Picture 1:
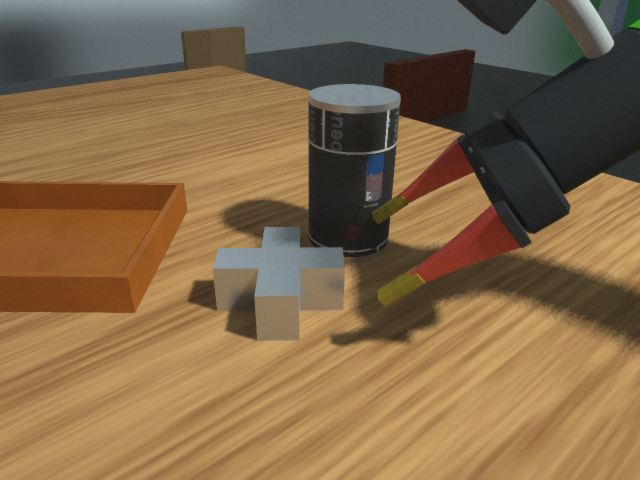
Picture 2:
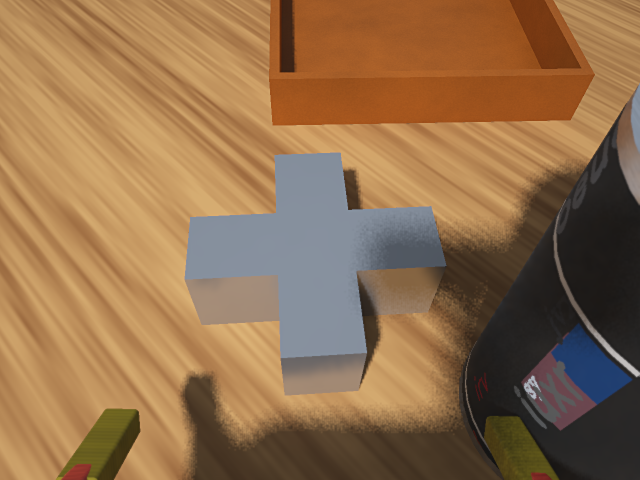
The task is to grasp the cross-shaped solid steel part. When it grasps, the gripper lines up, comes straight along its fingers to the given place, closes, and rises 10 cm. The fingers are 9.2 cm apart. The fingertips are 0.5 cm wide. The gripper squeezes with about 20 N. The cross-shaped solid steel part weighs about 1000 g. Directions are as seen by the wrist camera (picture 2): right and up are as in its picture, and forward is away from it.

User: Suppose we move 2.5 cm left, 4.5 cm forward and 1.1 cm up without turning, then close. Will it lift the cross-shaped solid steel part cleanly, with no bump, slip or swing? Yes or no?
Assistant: No

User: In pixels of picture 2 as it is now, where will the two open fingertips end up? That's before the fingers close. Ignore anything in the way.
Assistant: (114, 344) and (374, 350)
